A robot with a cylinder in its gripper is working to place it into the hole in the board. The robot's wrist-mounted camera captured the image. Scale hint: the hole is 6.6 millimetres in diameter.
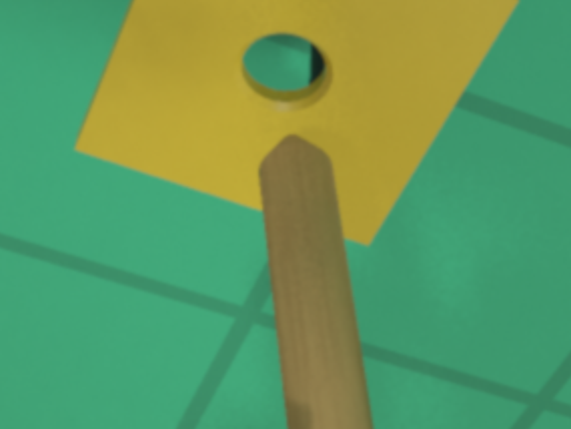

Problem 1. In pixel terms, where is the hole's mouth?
(283, 72)

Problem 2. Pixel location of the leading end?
(291, 142)

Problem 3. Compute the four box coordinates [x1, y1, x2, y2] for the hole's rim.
[240, 37, 326, 106]

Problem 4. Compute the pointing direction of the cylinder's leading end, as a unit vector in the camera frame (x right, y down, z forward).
[-0.12, -0.76, 0.64]

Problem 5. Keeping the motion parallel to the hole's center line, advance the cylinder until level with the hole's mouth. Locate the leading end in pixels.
(294, 82)

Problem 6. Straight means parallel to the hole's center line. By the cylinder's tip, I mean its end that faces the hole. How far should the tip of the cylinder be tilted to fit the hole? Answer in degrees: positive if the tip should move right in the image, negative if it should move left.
+7°

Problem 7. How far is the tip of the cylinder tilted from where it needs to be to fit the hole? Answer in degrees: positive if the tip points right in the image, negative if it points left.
-7°

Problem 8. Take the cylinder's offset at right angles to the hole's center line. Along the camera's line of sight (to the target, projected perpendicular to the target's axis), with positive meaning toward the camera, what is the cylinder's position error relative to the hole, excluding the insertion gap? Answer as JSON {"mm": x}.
{"mm": -1}

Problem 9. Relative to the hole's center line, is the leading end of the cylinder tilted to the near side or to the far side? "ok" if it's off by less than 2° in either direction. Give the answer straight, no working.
ok

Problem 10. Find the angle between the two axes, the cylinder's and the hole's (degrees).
7
